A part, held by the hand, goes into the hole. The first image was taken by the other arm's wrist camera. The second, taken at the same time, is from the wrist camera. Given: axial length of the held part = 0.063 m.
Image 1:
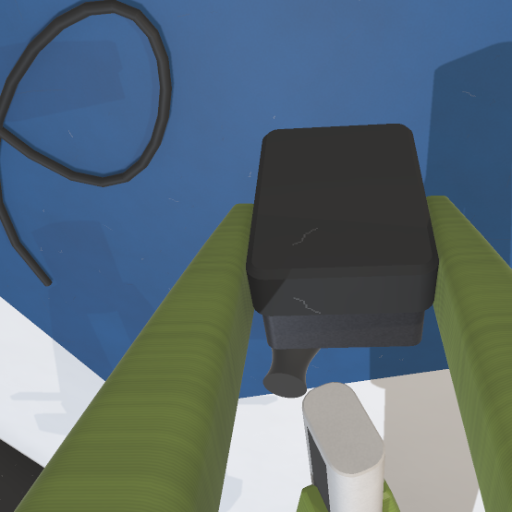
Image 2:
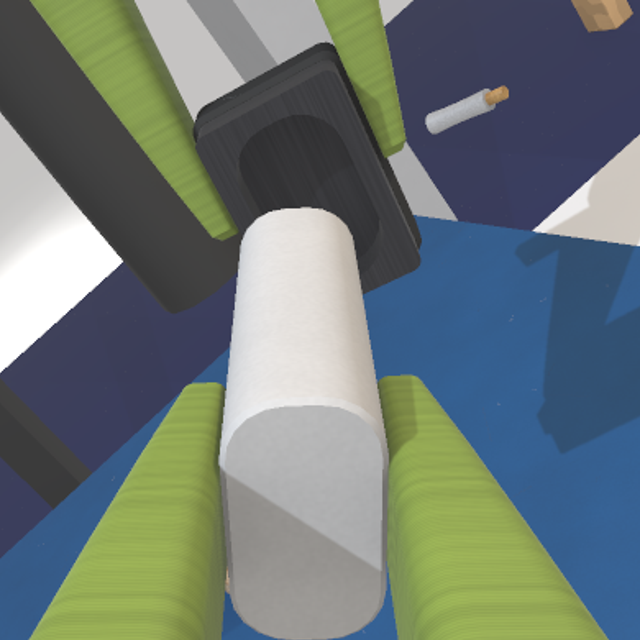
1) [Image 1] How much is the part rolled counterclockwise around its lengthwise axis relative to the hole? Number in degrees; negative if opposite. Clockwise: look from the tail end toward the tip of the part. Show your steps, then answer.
Across its tip, its midline runs from (317, 435) to (366, 415)
Matched to the hole, that would run from (314, 425) to (369, 425)
So it's rolled about 24° clockwise
Answer: -24
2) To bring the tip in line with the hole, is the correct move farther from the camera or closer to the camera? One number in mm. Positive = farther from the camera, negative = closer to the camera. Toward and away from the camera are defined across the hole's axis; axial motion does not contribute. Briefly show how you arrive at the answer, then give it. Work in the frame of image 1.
Image 1: tip at (342, 425), hole at (341, 267)
Image 2: tip at (298, 306), hole at (310, 205)
Let g be the gap along the axis, d the offset away from image 1's camera, and s the offset to the right in image 1
s ≈ -1.4 mm
In image 1 it looks 48.6 mm out along the axis: 0.71 g - 0.71 d - 0.01 s = 48.6
In image 2 it looks 15.5 mm out along the axis: 0.3 g + 0.89 d - 0.35 s = 15.5
Solving: g = 63.8 mm, d = -4.6 mm
Answer: 4.6
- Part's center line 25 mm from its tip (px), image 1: (343, 464)
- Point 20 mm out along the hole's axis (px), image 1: (343, 321)
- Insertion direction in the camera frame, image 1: [-0.07, -0.72, -0.69]
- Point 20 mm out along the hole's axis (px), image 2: (313, 237)
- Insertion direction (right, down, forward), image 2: [0.05, -0.53, 0.85]
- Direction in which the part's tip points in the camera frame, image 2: [0.05, -0.53, 0.85]
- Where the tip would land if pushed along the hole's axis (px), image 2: (295, 188)
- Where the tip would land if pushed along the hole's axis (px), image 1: (335, 282)
